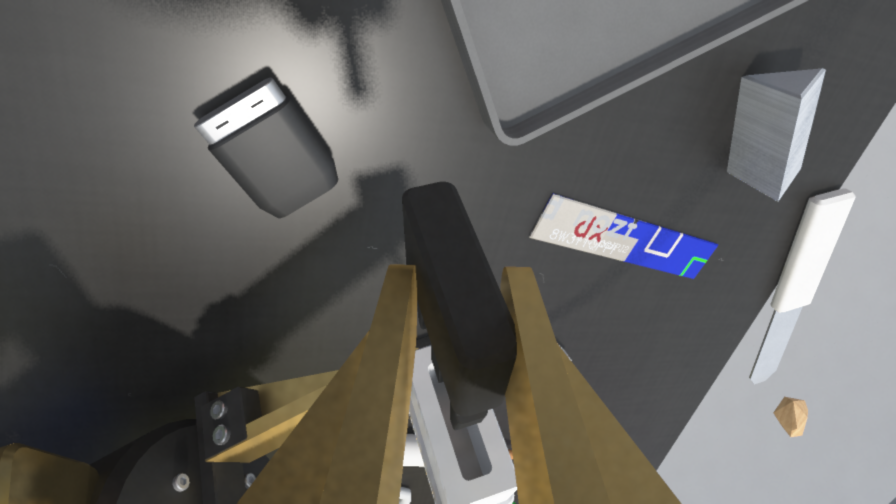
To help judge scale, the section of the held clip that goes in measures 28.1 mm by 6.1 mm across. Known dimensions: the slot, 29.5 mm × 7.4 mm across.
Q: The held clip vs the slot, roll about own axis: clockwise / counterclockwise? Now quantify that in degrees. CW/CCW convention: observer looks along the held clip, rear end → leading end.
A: 1° clockwise
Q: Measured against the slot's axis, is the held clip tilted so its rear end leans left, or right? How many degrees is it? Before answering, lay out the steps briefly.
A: Leading end at [448, 367]
30 mm back along its center line: [454, 295]
If it were straight, that would be at [456, 302]
The difference has a component of 2.7 px left
At about 6.26 px/mm, that's 2.7 / 6.26 = 0.4 mm
Its rear end leans asin(0.4 / 30) = 1° that way, so its leading end points right
=> 1° left
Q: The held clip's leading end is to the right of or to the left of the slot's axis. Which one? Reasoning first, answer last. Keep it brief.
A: Leading end at [448, 367], slot at [458, 415]
Gap along the axis ≈ 25.3 mm
Pushed straight in, it lands at [444, 402]
Its miss has a component of 15.8 px left
Scale that way ≈ 4.06 px/mm
Offset = 15.8 / 4.06 = 3.9 mm
=> left
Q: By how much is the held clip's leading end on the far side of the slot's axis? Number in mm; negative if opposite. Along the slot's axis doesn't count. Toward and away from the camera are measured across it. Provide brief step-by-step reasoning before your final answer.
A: Leading end at [448, 367], slot at [458, 415]
Gap along the axis ≈ 25.3 mm
Pushed straight in, it lands at [444, 402]
Its miss has a component of 10.4 px to the far side
Scale that way ≈ 4.07 px/mm
Offset = 10.4 / 4.07 = 2.6 mm
=> 2.6
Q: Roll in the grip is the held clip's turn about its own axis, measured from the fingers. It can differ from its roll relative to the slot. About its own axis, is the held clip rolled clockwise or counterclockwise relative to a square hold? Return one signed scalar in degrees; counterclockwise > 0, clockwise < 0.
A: 19
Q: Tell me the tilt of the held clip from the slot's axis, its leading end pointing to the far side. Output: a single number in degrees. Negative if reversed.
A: -2
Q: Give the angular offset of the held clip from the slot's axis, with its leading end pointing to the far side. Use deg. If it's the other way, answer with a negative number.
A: -2
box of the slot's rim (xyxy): [426, 356, 494, 482]
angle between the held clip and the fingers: 60°
